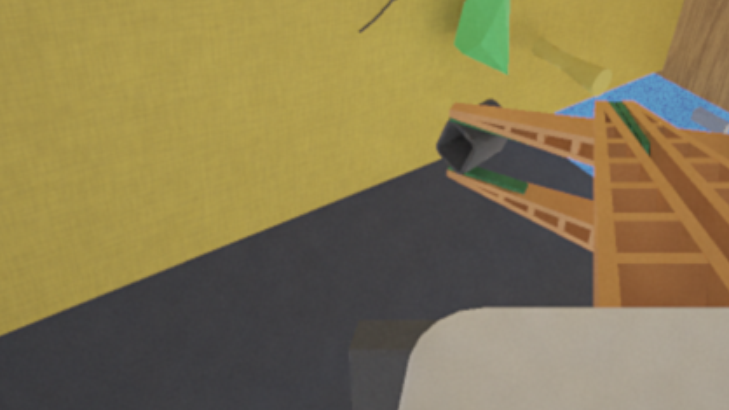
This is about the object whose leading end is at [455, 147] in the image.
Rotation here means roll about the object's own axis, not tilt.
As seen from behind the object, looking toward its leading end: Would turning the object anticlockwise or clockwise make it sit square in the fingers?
clockwise
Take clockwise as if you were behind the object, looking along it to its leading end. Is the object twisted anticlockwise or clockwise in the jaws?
anticlockwise
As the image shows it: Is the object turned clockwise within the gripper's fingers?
yes
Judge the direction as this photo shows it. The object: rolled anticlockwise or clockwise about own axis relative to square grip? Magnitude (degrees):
clockwise, 19 degrees
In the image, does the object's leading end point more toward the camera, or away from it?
toward
